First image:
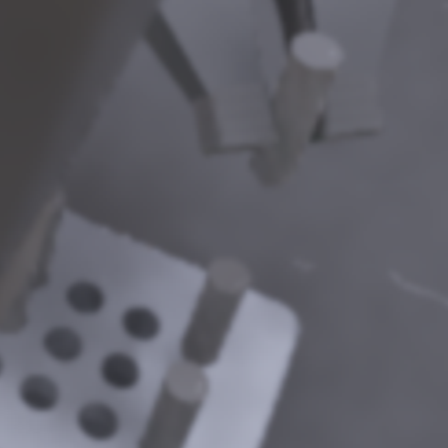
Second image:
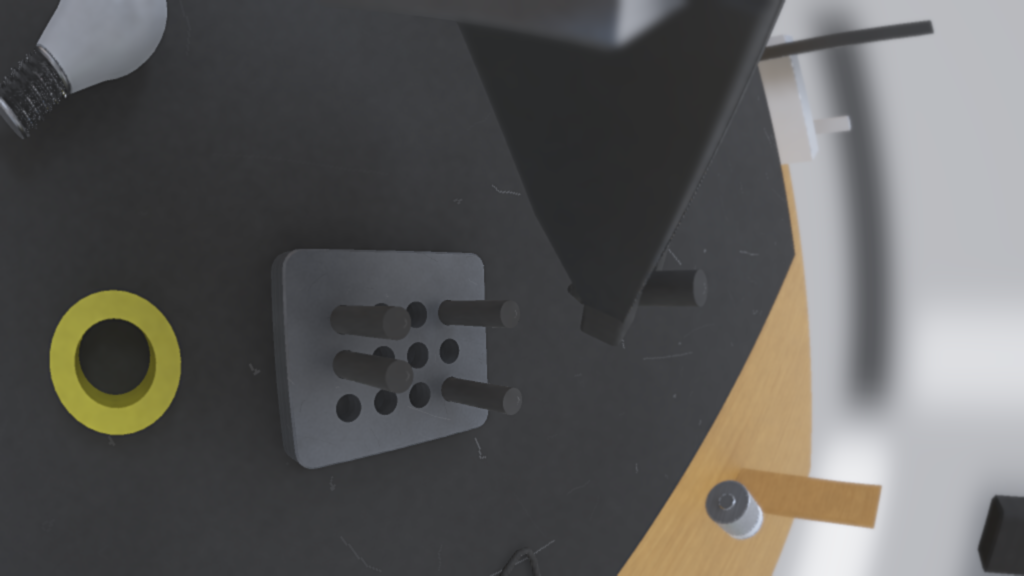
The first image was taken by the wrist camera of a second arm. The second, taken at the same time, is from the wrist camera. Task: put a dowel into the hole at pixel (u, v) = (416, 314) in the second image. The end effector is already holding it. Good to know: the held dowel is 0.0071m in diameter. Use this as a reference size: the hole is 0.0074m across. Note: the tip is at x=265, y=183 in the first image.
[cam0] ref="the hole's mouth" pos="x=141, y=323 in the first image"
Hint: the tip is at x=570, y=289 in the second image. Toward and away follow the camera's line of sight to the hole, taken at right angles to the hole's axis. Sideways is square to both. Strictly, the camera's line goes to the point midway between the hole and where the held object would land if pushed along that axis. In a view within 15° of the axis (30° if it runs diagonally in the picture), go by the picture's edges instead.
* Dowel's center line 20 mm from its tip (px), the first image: x=296, y=103
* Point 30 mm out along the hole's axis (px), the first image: x=171, y=232
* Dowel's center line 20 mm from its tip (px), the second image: x=647, y=288
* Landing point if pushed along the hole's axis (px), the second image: x=447, y=292
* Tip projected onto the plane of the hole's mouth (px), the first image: x=208, y=324
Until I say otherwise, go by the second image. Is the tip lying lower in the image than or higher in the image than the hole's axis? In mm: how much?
6 mm higher
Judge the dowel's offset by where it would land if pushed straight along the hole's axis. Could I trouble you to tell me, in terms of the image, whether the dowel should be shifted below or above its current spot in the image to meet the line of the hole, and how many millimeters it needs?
Below, 6 mm
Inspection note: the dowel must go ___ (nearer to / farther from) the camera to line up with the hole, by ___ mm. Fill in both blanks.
Nearer to, 11 mm
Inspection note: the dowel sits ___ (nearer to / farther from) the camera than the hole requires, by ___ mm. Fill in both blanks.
Farther from, 11 mm
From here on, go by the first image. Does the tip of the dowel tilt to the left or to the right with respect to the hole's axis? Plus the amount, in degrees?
0 degrees
